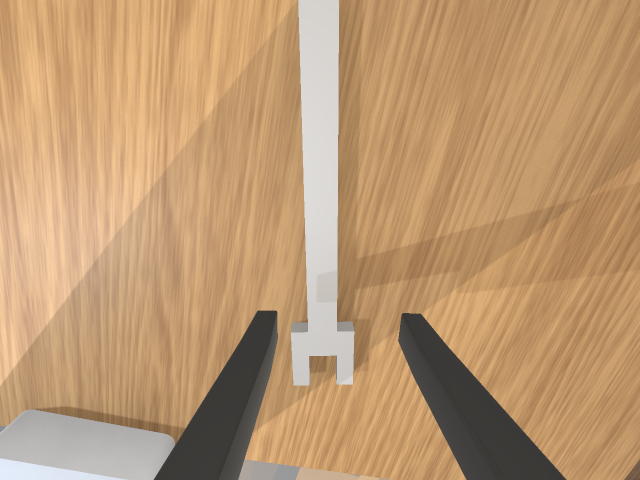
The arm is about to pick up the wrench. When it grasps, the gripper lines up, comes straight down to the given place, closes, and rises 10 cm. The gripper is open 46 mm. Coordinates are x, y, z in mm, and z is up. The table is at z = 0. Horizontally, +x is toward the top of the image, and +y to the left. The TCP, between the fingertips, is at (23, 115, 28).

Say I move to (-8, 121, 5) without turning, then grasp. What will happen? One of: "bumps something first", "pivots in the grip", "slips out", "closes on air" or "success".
success
